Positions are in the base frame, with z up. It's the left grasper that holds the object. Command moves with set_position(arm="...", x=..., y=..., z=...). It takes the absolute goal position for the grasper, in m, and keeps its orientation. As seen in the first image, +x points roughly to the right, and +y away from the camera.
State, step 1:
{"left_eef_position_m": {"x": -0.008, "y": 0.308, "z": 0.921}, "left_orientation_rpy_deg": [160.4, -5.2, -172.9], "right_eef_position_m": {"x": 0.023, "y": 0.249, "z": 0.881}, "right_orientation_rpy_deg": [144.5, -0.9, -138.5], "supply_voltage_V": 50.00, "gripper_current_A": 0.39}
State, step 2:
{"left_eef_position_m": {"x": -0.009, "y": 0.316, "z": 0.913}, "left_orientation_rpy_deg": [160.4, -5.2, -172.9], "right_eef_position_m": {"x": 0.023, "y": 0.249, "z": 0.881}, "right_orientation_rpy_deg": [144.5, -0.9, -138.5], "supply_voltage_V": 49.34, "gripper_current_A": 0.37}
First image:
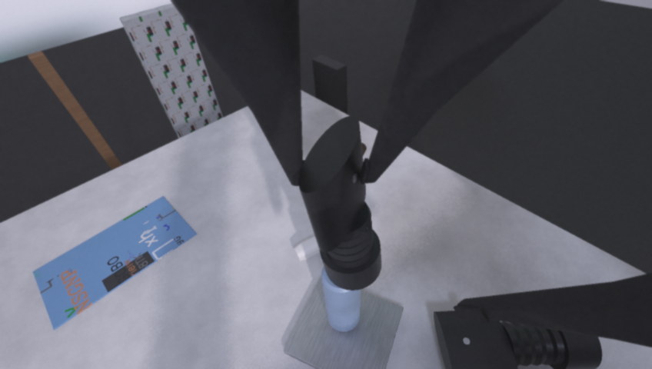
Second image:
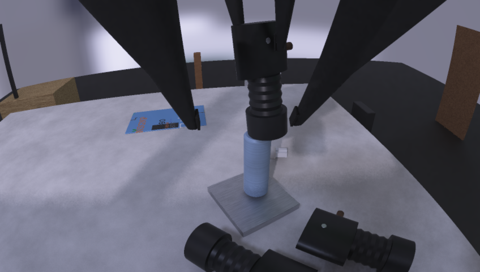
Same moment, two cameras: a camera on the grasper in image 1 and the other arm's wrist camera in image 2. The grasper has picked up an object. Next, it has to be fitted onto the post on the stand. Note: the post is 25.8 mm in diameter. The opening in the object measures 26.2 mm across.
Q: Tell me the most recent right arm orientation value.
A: [144.5, -0.9, -138.5]
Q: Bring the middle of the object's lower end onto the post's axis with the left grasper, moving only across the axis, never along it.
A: set_position(arm="left", x=-0.017, y=0.312, z=0.913)
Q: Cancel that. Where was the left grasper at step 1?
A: {"x": -0.008, "y": 0.308, "z": 0.921}
